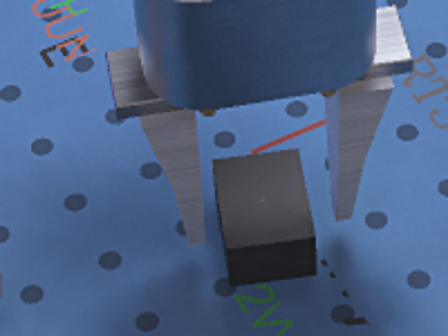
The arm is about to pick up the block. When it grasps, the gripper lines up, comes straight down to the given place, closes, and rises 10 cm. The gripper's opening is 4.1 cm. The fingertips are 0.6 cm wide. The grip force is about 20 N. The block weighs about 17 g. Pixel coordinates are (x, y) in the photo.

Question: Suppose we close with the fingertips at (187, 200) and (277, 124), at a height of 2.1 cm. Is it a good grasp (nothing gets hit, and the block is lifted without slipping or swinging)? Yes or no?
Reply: No
